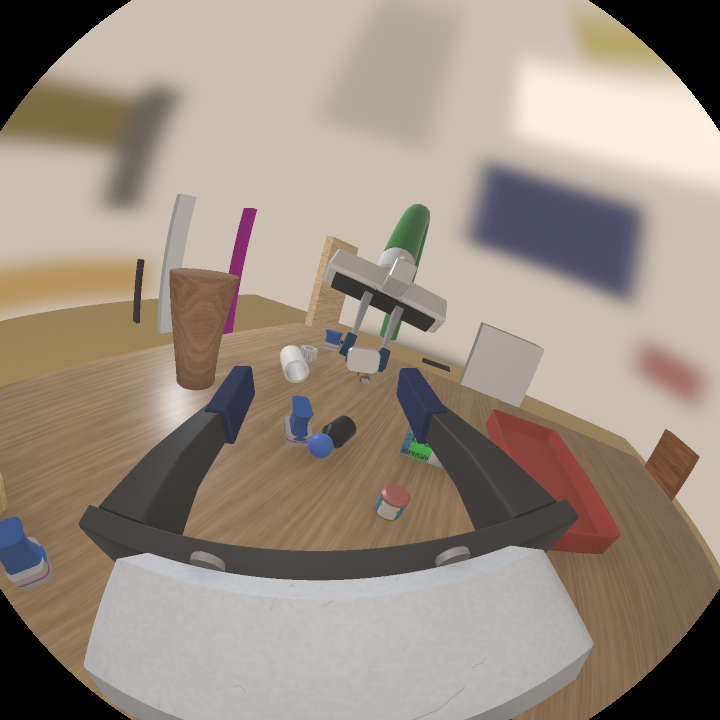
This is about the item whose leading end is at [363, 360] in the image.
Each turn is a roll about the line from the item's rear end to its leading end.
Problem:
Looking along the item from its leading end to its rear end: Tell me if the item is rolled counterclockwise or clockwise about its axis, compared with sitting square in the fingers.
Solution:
Counterclockwise
